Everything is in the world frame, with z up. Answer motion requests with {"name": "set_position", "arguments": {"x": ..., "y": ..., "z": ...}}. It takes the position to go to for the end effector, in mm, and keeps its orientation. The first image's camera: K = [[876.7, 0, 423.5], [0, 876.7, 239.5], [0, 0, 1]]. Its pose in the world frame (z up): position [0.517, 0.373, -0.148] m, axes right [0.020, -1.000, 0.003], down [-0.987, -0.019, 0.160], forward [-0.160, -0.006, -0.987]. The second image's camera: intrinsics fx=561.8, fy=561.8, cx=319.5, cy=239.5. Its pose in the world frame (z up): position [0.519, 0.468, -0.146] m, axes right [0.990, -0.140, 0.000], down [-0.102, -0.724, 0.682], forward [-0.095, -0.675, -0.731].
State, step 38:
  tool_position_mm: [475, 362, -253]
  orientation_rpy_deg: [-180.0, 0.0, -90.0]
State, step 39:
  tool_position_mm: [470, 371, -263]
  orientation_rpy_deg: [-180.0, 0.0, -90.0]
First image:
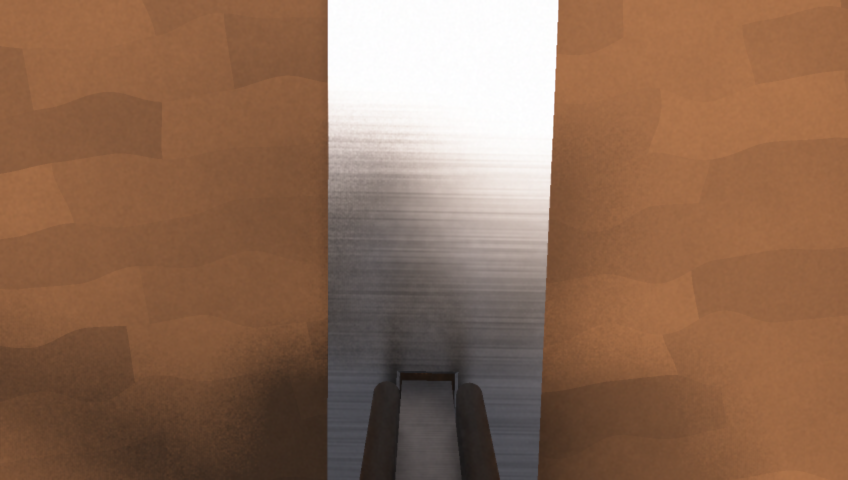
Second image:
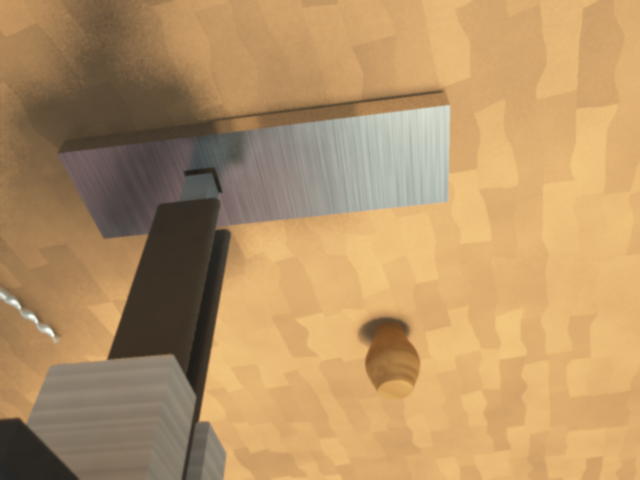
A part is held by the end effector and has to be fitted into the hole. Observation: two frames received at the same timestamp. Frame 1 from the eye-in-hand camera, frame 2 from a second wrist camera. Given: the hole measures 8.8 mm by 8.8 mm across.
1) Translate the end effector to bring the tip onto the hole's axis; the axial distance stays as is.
{"name": "set_position", "arguments": {"x": 470, "y": 371, "z": -263}}
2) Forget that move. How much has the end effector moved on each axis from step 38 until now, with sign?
[-5, 9, -10]
